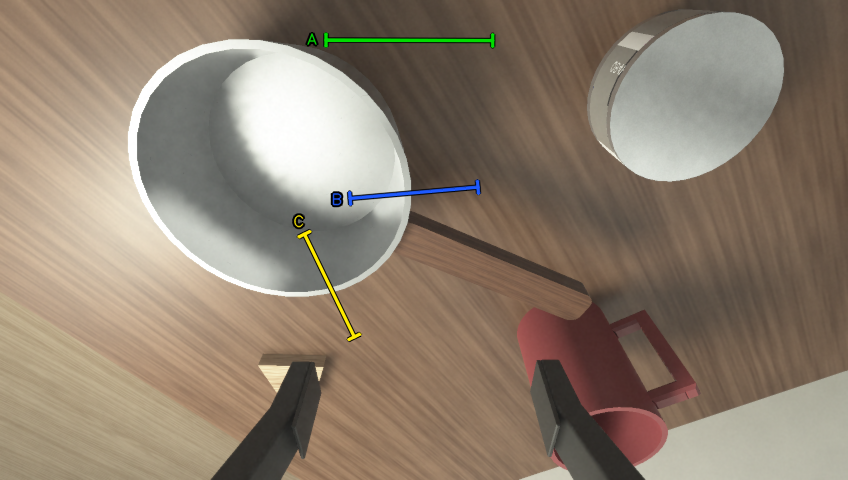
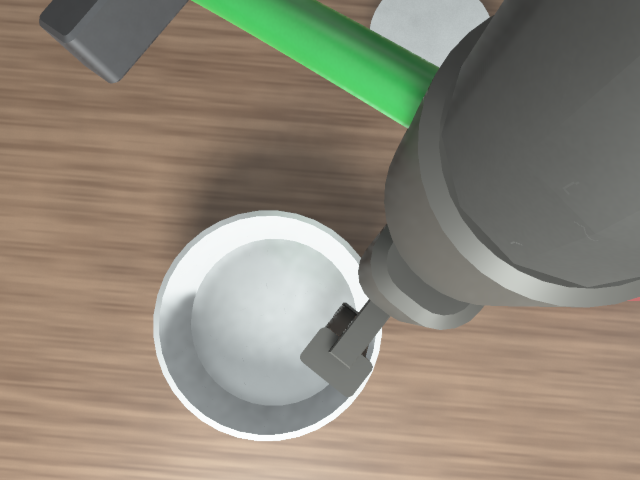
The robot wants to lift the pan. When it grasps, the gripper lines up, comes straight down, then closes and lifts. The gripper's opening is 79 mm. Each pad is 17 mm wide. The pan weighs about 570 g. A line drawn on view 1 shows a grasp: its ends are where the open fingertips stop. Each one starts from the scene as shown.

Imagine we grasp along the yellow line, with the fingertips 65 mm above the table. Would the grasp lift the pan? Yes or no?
No

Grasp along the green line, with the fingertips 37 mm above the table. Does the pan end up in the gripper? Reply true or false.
false

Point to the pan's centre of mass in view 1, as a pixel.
(309, 169)
